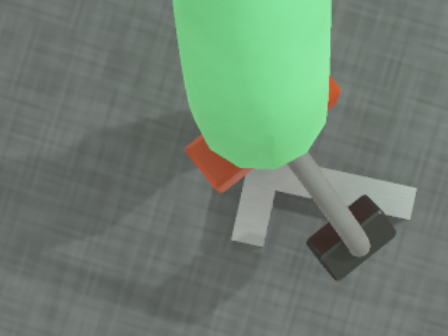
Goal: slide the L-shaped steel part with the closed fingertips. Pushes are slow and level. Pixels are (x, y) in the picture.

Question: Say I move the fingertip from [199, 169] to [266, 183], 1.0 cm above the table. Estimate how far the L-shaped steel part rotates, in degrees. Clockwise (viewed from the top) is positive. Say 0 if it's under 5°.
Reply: 0
